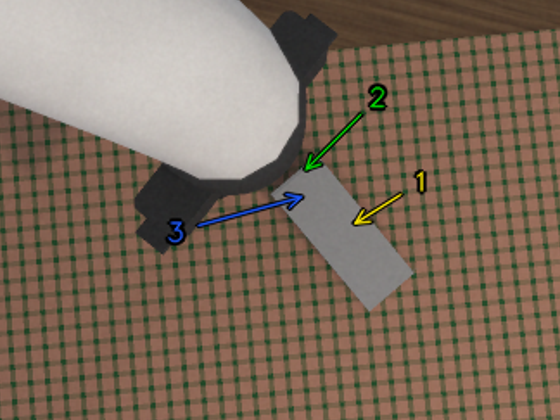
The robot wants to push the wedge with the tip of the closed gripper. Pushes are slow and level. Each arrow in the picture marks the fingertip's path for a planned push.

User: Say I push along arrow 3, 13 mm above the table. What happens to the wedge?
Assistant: It slides, and turns clockwise by about 25° (seen from above).
